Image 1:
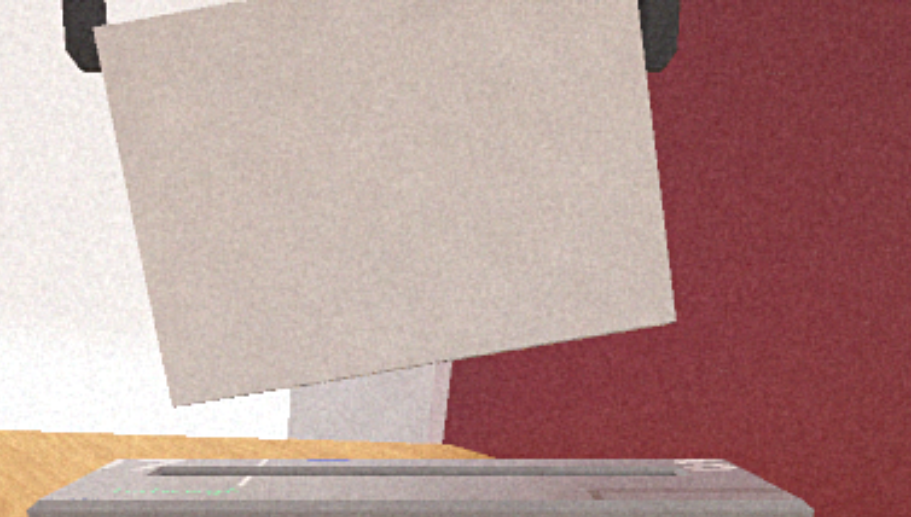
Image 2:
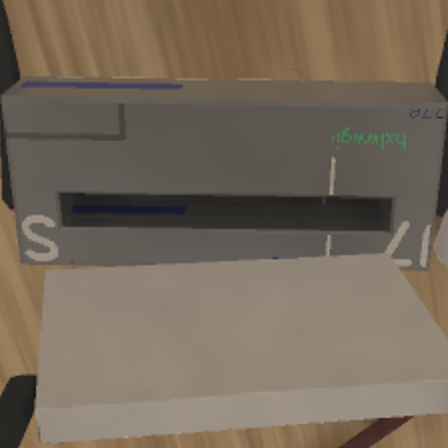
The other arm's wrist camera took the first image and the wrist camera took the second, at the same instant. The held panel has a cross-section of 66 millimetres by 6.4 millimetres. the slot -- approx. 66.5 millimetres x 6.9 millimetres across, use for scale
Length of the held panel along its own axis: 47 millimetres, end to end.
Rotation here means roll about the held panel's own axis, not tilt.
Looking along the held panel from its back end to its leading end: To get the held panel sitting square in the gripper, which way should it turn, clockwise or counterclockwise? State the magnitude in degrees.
0°
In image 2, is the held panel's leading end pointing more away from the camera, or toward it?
away
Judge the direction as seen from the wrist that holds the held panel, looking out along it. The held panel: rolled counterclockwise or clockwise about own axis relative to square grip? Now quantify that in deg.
0°
